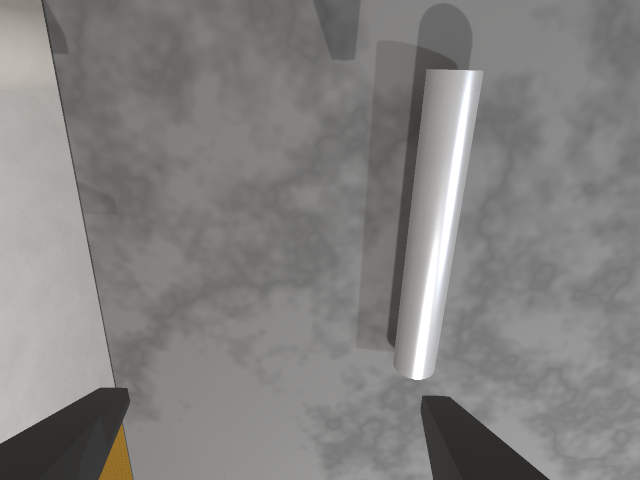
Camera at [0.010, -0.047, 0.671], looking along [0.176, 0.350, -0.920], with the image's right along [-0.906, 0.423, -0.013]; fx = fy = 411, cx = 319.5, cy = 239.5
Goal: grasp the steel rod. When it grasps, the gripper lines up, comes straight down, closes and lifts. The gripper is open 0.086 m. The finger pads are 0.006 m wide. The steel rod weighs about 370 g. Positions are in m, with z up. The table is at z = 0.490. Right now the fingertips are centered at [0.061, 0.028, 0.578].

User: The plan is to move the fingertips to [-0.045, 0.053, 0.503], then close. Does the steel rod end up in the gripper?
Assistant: No.

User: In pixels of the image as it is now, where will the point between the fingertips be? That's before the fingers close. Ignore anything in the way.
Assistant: [536, 232]

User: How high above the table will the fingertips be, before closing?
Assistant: 0.013 m
